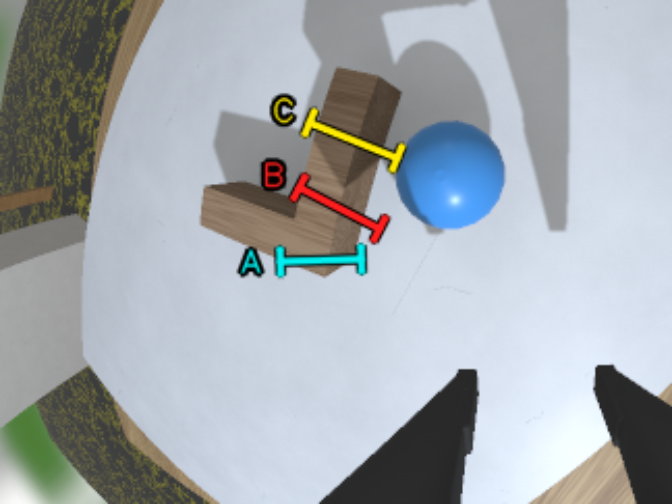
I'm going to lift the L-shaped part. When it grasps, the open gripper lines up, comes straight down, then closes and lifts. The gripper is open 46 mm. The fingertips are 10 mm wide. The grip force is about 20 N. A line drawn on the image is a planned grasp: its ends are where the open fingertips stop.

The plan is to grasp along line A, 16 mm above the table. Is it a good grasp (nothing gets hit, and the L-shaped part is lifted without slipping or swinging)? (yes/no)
no
